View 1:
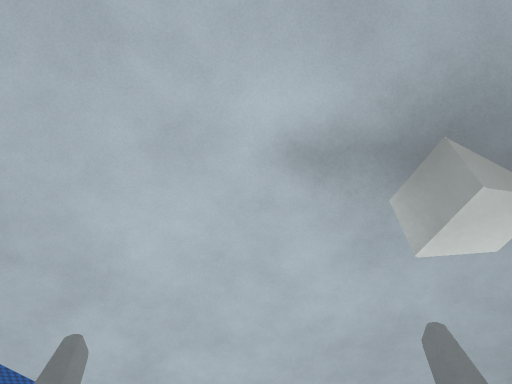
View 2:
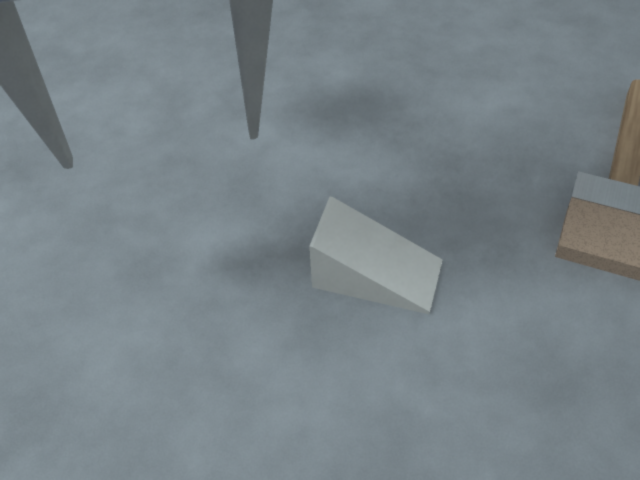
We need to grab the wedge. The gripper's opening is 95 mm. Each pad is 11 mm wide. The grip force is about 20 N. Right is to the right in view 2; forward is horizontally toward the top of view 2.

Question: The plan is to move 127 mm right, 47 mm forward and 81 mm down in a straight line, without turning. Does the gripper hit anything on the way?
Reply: No
